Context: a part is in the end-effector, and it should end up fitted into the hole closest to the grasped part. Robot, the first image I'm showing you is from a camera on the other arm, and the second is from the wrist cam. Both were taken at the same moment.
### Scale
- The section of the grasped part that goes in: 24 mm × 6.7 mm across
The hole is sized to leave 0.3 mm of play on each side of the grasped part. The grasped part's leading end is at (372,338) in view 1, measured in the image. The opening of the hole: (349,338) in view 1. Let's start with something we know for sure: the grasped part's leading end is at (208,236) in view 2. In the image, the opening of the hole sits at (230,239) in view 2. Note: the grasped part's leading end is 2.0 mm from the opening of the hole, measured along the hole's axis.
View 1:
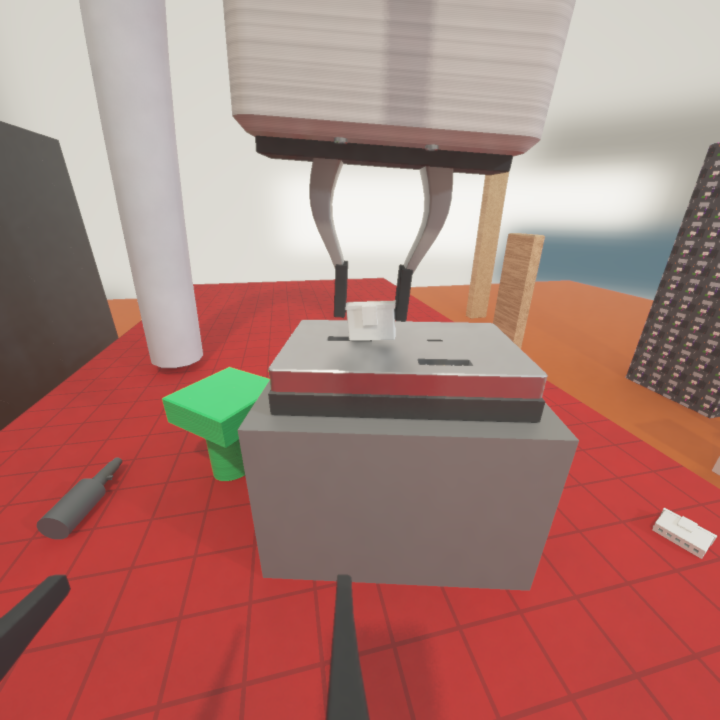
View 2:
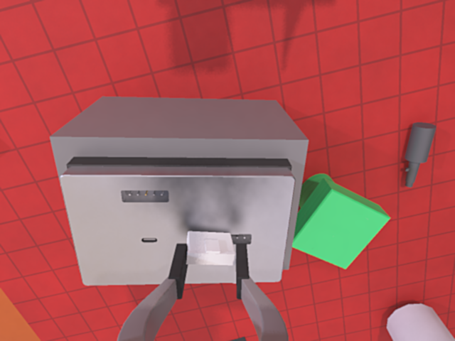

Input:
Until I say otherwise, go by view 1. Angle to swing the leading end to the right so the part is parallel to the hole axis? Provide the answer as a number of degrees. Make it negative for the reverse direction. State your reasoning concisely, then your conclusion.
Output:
Leading end at (372,338)
10 mm back along its center line: (371,320)
If it were straight, that would be at (372,320)
The difference has a component of 1.7 px to the left
At about 1.93 px/mm, that's 1.7 / 1.93 = 0.9 mm
Its rear end leans asin(0.9 / 10) = 5° that way, so its leading end points to the right
Final answer: -5
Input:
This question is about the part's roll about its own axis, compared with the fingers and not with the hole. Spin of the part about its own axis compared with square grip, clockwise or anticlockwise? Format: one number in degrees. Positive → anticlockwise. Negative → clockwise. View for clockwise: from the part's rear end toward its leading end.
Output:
-9
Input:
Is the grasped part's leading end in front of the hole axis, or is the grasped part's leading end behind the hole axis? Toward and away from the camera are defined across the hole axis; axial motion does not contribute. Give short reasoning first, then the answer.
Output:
View 1: leading end at (372,338), hole at (349,338)
View 2: leading end at (208,236), hole at (230,239)
Let g be the gap along the axis, d the offset away from view 1's camera, and s the offset to the right in view 1
s ≈ 12.3 mm
In view 1 it looks 0.3 mm out along the axis: 0.94 g + 0.34 d - 0.01 s = 0.3
In view 2 it looks -2.8 mm out along the axis: 0.62 g + 0.79 d - 0.06 s = -2.8
Solving: g = 1.9 mm, d = -4.1 mm
Final answer: in front
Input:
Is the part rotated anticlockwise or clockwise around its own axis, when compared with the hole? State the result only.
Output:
clockwise
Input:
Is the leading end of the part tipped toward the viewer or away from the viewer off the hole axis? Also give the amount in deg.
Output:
0°
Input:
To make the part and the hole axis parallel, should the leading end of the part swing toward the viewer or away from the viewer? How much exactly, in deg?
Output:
0°
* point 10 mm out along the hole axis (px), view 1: (349,321)
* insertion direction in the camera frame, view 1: [0.00, 0.92, 0.40]
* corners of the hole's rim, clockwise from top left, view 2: (209,234), (251,234), (251,244), (208,244)
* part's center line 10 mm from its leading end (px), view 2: (210,248)
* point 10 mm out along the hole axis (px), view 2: (231,250)
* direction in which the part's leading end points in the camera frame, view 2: [-0.15, -0.44, 0.89]
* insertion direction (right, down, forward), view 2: [-0.06, -0.44, 0.89]
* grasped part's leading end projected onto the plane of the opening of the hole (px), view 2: (208,234)
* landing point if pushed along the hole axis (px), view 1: (372,341)
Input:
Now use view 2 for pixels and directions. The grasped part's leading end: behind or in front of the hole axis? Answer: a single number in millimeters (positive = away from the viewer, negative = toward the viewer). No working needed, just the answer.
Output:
-4.4
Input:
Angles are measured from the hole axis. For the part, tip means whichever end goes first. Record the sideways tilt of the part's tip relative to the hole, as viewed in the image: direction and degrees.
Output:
Left, 5°
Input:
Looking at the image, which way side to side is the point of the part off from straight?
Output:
Left
